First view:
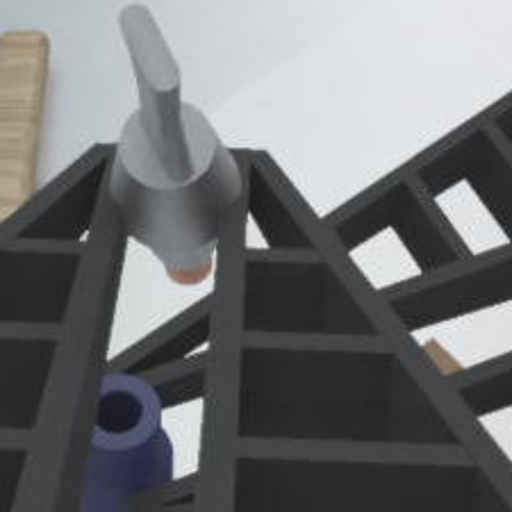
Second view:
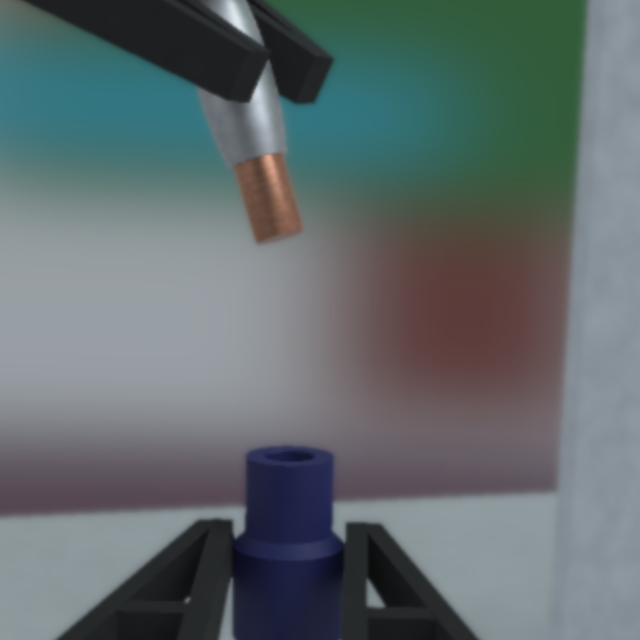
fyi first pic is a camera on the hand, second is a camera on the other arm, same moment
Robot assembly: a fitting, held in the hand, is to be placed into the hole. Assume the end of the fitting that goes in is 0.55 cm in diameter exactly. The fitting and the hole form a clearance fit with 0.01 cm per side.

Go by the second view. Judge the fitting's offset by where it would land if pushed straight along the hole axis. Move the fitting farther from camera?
Yes

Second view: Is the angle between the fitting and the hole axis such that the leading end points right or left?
right

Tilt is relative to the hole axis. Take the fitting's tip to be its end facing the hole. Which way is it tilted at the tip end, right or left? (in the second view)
right

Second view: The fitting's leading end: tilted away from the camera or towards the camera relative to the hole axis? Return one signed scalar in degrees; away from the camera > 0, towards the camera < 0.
-12
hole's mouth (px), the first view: (117, 411)
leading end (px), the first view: (188, 262)
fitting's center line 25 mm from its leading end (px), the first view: (176, 194)
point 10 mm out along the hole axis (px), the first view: (114, 366)
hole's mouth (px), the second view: (289, 455)
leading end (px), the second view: (280, 237)
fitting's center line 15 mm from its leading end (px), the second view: (241, 102)
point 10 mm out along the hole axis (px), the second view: (291, 372)
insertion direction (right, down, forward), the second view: [-0.02, 0.97, 0.25]
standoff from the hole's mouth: 26 mm
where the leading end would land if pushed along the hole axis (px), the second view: (277, 473)
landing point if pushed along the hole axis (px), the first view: (189, 389)
